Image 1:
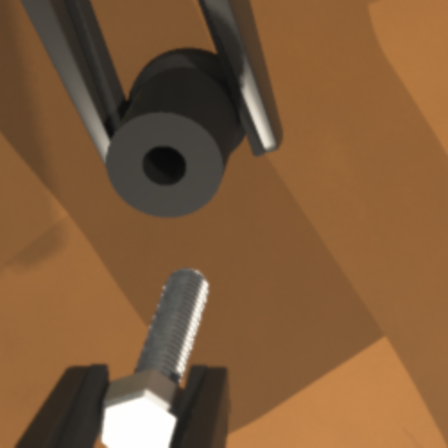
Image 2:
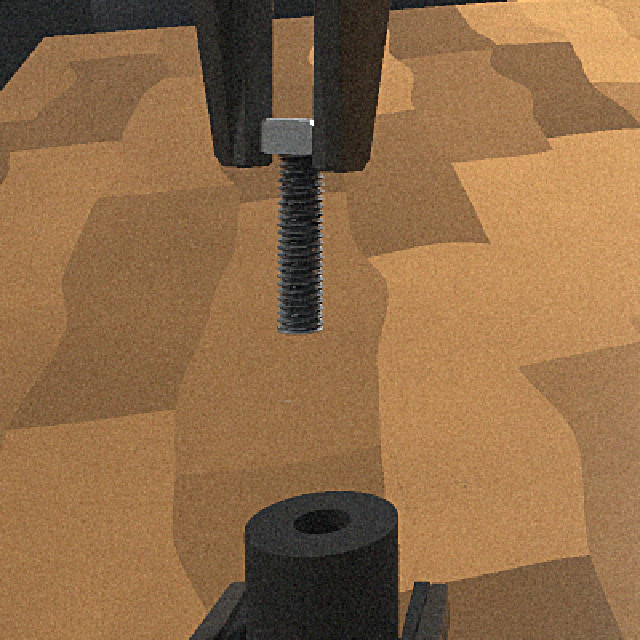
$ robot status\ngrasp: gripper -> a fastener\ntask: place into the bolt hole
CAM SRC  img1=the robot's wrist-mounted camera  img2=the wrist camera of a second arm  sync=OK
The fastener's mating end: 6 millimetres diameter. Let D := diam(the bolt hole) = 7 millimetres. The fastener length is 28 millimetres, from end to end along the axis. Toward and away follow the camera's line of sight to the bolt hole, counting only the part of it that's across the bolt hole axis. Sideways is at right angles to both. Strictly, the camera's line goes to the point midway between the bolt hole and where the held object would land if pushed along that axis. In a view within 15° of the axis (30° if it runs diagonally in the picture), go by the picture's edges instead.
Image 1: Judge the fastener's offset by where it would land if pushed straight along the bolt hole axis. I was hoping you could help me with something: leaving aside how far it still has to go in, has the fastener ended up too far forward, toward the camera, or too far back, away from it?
back

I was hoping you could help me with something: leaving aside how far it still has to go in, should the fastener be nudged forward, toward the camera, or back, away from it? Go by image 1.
forward

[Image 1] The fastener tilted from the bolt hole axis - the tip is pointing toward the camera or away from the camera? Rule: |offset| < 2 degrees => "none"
none

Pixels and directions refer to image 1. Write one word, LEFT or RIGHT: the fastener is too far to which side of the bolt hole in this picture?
RIGHT

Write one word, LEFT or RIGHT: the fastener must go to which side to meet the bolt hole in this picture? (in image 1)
LEFT
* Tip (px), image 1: [187, 285]
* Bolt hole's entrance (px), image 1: [164, 165]
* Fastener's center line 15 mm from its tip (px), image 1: [163, 357]
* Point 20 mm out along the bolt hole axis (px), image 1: [132, 236]
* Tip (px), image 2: [300, 330]
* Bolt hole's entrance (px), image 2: [322, 521]
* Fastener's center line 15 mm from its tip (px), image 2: [300, 216]
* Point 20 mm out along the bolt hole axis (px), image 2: [320, 363]
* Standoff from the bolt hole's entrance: 21.8 mm
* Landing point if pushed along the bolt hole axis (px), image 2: [302, 491]
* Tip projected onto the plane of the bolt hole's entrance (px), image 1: [215, 203]

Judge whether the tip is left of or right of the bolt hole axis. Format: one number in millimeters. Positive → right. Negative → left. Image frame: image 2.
-2.4

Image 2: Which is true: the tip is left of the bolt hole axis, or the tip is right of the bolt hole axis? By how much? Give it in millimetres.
2.4 mm left
